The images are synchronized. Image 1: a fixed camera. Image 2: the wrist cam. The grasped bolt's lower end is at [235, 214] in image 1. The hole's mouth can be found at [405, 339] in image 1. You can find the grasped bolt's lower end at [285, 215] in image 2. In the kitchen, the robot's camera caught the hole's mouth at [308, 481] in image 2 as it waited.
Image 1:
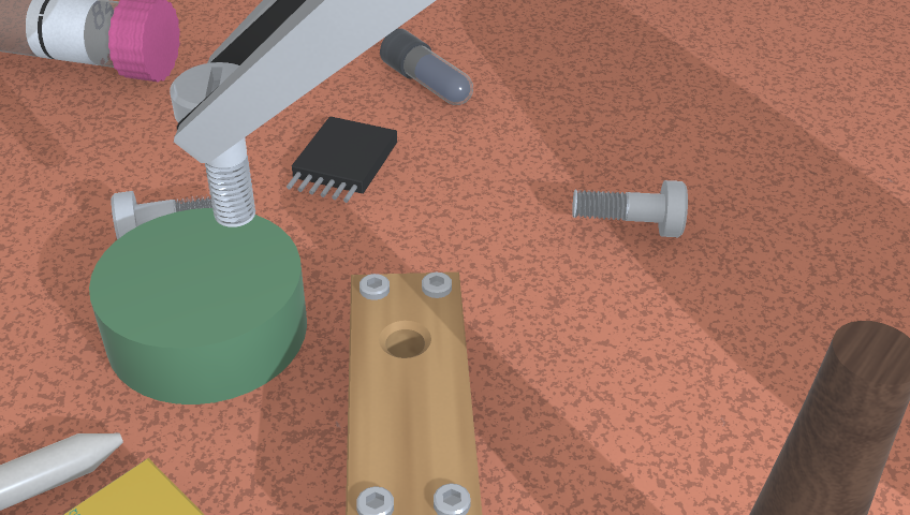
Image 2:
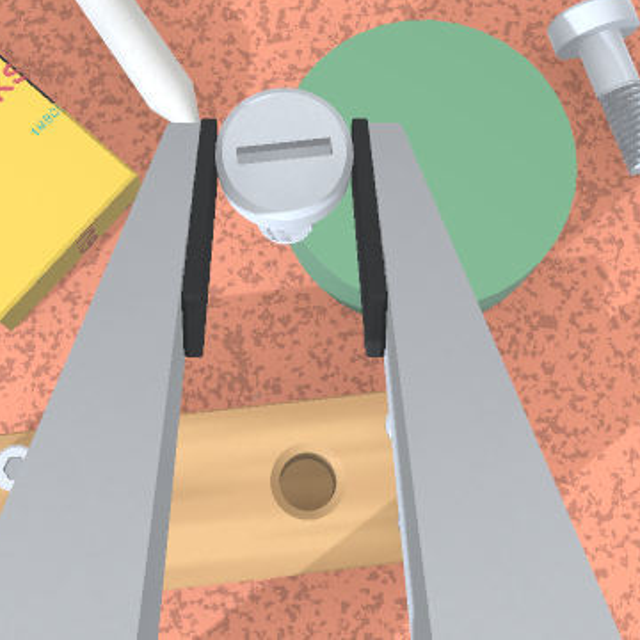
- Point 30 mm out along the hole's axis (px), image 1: [402, 233]
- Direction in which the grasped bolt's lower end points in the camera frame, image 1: [-0.02, 0.75, 0.66]
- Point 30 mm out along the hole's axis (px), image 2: [311, 469]
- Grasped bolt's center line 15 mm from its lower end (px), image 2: [284, 185]
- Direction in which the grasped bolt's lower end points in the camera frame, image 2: [0.00, 0.28, 0.96]
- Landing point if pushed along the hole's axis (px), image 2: [285, 270]
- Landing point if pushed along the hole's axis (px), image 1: [255, 343]

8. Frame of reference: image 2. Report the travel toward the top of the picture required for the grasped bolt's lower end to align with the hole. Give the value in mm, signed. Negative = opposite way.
-31.9

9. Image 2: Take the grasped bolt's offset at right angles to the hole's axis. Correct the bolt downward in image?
Yes
